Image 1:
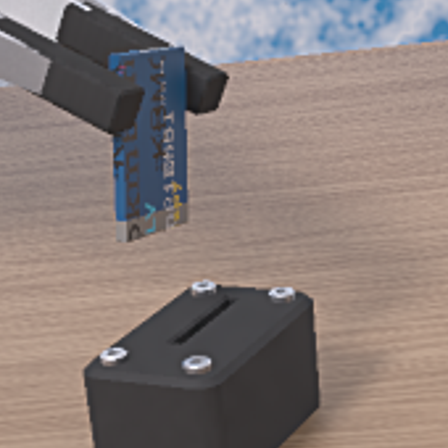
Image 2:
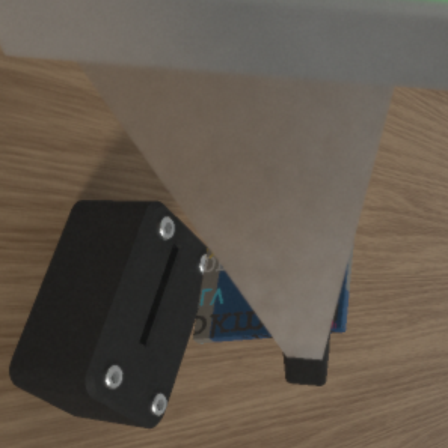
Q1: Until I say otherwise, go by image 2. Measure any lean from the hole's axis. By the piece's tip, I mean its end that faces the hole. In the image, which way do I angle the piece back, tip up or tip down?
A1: Tip up
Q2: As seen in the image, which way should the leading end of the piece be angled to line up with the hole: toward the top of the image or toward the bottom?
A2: top
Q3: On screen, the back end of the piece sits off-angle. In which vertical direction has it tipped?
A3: Up
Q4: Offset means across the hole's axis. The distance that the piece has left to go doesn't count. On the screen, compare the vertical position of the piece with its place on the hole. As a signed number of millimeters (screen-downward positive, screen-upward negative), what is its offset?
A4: -2.0 mm
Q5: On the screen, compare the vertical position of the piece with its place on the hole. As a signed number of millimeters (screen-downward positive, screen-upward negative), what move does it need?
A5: +2.0 mm
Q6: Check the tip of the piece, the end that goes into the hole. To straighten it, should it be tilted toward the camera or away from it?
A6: Away from it
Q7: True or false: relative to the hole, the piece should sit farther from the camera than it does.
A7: True
